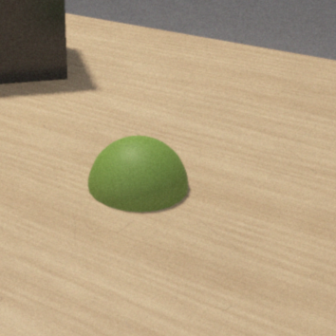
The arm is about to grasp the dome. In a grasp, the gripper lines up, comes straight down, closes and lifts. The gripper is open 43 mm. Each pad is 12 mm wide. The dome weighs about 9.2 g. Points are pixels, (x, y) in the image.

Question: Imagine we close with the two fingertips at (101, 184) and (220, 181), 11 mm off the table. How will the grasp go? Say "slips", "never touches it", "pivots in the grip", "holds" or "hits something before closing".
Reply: slips
